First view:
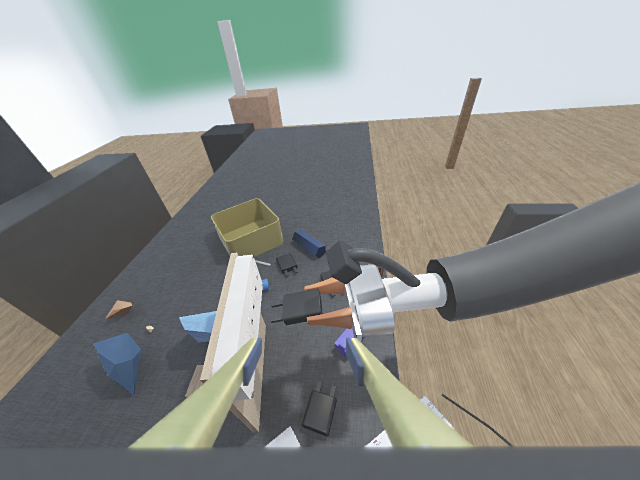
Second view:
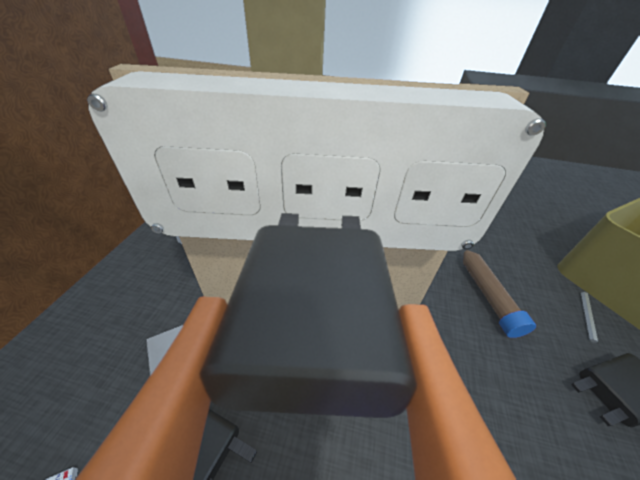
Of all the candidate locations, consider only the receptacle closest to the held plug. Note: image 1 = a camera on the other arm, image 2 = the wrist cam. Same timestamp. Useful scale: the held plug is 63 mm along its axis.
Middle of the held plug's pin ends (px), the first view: x=271, y=312
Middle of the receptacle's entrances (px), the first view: x=252, y=313
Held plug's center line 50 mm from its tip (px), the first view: x=310, y=304
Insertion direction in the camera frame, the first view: [-0.99, 0.12, 0.01]
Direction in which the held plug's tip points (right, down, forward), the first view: [-0.97, 0.21, 0.12]
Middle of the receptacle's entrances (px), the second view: x=328, y=190
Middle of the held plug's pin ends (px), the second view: x=320, y=218
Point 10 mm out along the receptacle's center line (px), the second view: x=328, y=204
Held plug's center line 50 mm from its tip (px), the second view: x=311, y=334
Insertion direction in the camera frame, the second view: [0.03, -0.69, 0.73]
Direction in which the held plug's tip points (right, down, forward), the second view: [0.04, -0.58, 0.82]
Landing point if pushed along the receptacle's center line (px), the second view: x=321, y=183
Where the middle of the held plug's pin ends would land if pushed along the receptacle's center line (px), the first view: x=252, y=314
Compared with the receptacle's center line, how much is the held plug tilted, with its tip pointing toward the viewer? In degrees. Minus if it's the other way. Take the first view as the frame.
-7.1
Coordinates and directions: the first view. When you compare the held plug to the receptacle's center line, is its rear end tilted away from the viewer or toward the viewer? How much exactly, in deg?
Toward, 7.1°
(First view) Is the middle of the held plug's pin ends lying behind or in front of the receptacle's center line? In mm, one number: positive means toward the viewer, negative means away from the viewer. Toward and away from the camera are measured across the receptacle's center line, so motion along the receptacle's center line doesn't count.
4.8
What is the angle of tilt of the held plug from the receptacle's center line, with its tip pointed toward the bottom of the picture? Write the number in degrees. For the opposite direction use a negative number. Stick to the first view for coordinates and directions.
4.1
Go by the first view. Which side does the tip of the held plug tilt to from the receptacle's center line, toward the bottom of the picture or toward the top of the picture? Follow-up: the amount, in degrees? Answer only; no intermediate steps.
Down, 4.1°
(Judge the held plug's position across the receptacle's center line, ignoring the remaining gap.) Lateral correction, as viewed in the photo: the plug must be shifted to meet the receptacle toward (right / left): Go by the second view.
Right
